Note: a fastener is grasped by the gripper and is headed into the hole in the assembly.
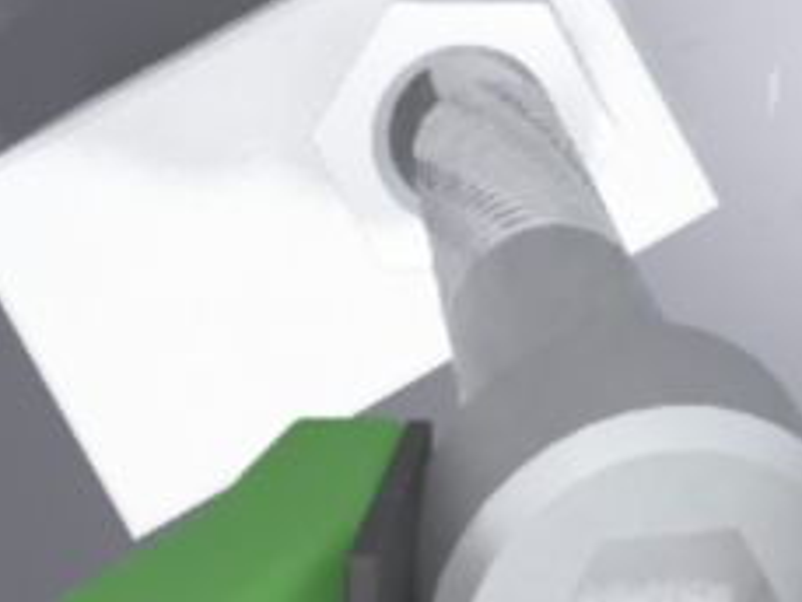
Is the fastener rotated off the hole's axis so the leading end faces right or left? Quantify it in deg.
left, 9 deg
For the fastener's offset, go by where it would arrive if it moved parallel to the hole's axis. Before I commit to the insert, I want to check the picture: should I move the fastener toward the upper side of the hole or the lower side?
Move it toward the upper side in the picture.
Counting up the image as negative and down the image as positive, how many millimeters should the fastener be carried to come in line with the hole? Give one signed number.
-0.9 mm
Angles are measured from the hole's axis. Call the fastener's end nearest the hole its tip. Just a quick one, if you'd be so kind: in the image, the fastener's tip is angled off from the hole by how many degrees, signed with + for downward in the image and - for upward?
-6°
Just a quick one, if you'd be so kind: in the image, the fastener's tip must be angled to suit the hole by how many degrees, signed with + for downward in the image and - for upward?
+6°
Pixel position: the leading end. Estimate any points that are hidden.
(489, 152)
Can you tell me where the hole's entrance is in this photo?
(465, 136)
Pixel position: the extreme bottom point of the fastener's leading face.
(488, 221)
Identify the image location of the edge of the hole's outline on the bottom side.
(464, 214)
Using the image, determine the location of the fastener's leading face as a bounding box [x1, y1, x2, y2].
[418, 82, 560, 221]
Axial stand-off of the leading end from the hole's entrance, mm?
Hard to tell from nearly end-on: about 0 to 11 mm. A side view would help.
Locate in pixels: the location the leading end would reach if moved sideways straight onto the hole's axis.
(462, 145)
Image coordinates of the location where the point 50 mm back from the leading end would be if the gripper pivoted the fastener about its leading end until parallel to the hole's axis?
(464, 254)
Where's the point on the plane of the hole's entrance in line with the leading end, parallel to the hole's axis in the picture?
(492, 142)
